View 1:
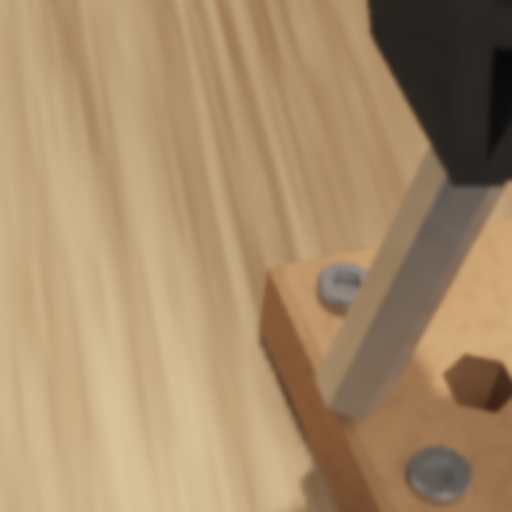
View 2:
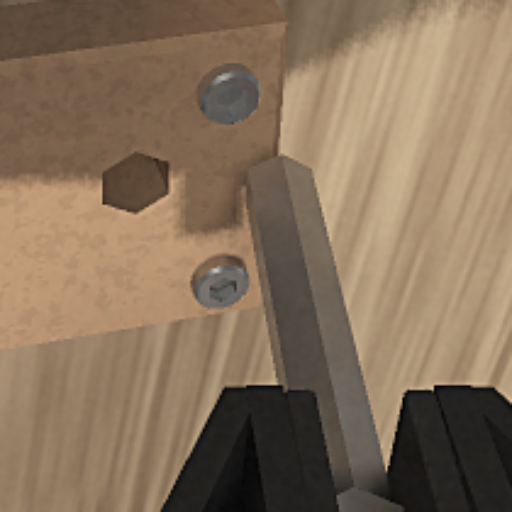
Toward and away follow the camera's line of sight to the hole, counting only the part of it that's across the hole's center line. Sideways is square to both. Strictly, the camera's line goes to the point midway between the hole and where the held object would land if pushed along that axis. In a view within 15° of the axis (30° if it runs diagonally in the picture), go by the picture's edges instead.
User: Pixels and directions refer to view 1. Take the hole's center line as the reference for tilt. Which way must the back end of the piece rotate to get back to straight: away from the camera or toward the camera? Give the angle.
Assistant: Toward the camera, 7°

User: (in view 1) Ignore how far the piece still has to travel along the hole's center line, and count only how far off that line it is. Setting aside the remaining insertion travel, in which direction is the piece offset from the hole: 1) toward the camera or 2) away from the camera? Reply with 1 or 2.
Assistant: 1

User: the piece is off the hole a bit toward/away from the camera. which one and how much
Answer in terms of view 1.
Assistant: toward, 7 mm

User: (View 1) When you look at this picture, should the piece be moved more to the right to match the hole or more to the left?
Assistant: right

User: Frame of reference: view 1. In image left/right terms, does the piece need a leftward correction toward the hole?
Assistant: No

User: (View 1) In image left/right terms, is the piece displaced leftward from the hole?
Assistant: Yes

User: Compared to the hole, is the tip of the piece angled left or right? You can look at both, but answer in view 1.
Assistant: Left.

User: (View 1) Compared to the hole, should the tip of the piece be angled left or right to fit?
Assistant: Right.
